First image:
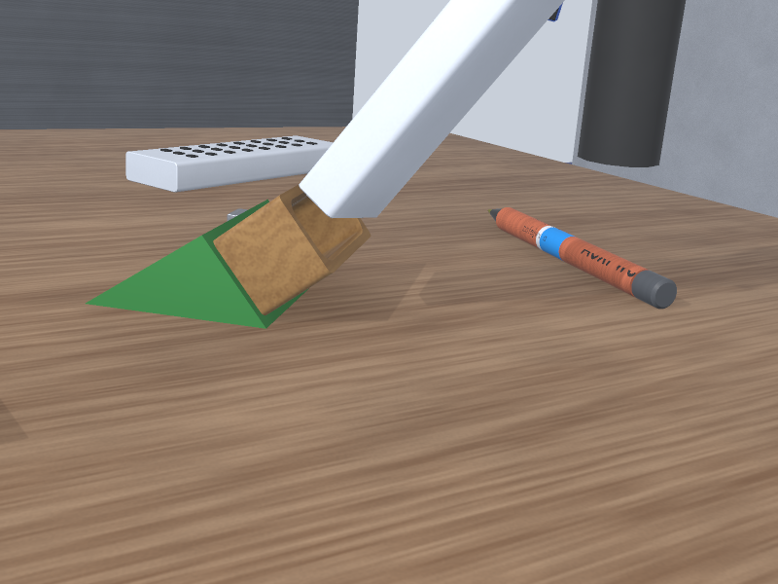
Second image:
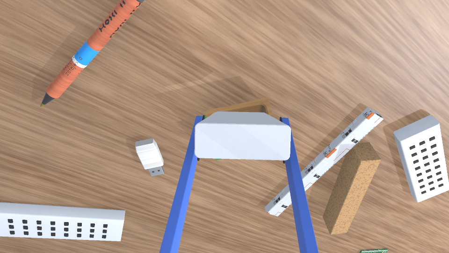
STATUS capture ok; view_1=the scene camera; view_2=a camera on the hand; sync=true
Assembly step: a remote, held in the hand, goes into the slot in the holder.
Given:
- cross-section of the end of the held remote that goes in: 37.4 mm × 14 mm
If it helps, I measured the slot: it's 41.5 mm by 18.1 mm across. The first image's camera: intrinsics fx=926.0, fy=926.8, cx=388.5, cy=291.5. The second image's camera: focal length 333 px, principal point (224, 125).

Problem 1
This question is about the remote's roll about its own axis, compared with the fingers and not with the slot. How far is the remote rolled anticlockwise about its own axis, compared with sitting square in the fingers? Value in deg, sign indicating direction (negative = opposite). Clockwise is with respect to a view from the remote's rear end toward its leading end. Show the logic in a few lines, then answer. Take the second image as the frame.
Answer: Across its leading end, its midline runs from (215, 120) to (266, 121)
Square in the fingers, that would run from (215, 120) to (266, 121)
So it's rolled about 0°
Answer: 0
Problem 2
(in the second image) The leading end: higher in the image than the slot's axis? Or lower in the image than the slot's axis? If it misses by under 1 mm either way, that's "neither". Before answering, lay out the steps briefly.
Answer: Leading end at (240, 121), slot at (240, 120)
Gap along the axis ≈ 5.3 mm
Pushed straight in, it lands at (240, 122)
Its miss has a component of 2.6 px toward the bottom of the picture
Scale that way ≈ 1.3 px/mm
Offset = 2.6 / 1.3 = 2.0 mm
Answer: Lower
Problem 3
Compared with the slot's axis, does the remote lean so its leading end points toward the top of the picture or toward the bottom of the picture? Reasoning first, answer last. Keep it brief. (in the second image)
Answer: Leading end at (240, 121)
50 mm back along its center line: (241, 127)
If it were straight, that would be at (240, 103)
The difference has a component of 22.7 px toward the bottom of the picture
At about 1.66 px/mm, that's 22.7 / 1.66 = 13.7 mm
Its rear end leans asin(13.7 / 50) = 16° that way, so its leading end points toward the top of the picture
Answer: Up
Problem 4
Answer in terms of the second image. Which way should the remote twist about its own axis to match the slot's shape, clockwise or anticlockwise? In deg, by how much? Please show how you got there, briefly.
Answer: Across its leading end, its midline runs from (215, 120) to (266, 121)
Matched to the slot, that would run from (215, 126) to (265, 115)
So it's rolled about 14° clockwise
Answer: Anticlockwise, 14°
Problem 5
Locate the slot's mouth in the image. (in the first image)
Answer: (329, 217)
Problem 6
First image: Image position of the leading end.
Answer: (339, 202)
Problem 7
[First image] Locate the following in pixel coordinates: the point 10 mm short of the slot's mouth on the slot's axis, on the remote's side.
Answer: (356, 199)
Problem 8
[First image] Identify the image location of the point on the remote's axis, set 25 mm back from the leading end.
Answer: (393, 138)
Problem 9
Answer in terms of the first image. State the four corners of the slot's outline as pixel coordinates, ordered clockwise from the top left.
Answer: (290, 205), (330, 180), (362, 228), (327, 259)
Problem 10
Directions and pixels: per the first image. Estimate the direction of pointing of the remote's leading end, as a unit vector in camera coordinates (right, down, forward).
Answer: [-0.64, 0.71, 0.29]
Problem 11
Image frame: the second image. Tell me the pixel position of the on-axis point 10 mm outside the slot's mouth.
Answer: (240, 117)
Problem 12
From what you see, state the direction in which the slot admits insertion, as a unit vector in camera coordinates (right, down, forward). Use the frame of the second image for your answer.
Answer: [0.05, 0.20, 0.98]
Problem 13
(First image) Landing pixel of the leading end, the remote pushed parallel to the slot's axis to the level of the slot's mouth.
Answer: (325, 211)
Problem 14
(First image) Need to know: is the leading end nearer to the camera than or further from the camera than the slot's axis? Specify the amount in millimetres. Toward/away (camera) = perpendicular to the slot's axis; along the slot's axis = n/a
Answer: 0.0 mm
